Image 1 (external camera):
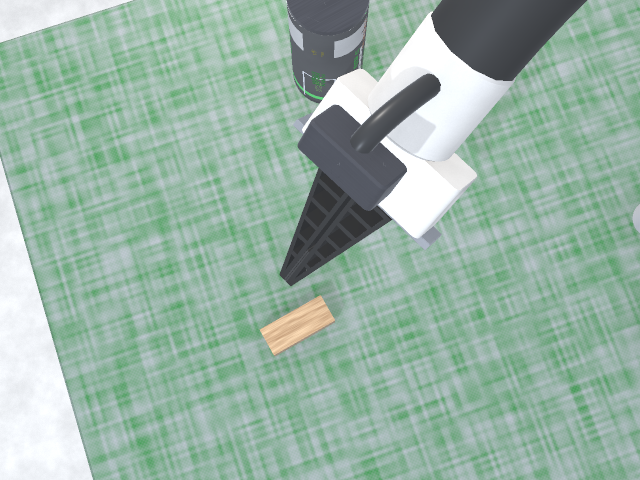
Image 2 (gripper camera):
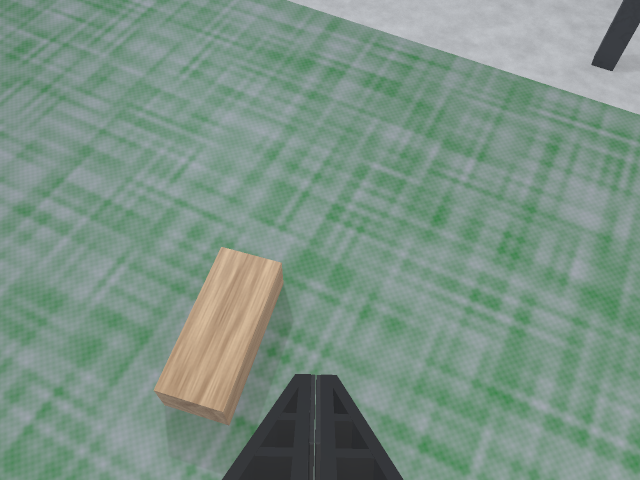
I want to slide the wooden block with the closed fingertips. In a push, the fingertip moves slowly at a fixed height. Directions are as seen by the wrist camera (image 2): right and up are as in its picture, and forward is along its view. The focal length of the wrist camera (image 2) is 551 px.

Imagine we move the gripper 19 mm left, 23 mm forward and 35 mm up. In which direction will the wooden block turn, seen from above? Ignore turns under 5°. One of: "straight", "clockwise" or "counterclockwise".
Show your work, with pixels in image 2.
The push goes from (315, 398) to (257, 271).
In image 2, it goes mostly up.
The center of mass is at (225, 331). Projected to the push's height, it's at (223, 327).
The push's line passes right of the center of mass.
Pushing up, right of the center of mass, turns it counterclockwise.
Answer: counterclockwise
